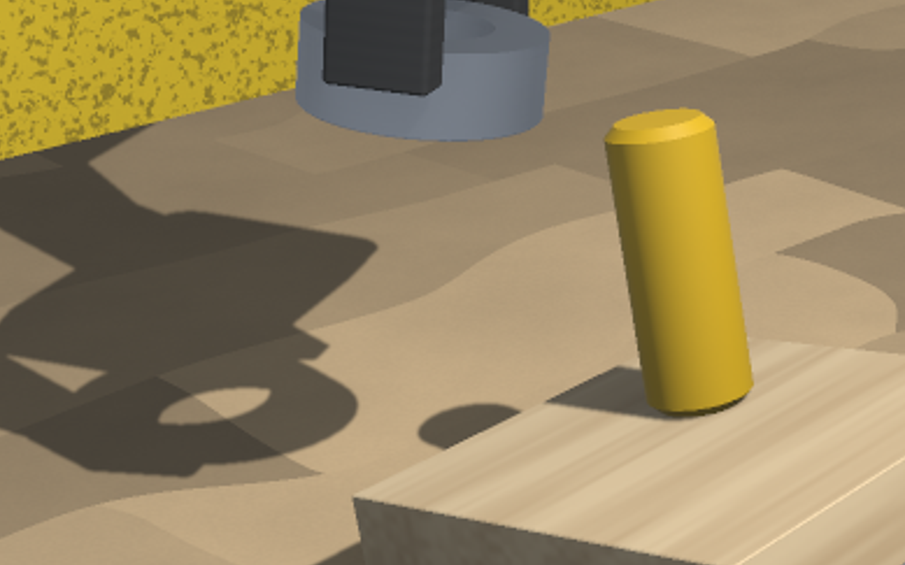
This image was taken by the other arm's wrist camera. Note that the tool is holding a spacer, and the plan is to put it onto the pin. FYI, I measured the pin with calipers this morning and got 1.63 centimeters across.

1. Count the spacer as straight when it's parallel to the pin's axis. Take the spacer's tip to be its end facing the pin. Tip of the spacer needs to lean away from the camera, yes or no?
No

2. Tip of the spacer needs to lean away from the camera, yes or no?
No

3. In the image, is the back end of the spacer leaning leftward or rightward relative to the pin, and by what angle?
Rightward, 14°

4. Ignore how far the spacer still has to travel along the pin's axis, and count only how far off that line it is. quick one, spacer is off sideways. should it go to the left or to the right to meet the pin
to the right

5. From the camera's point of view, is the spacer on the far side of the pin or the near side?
The far side

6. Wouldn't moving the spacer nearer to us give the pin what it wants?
Yes
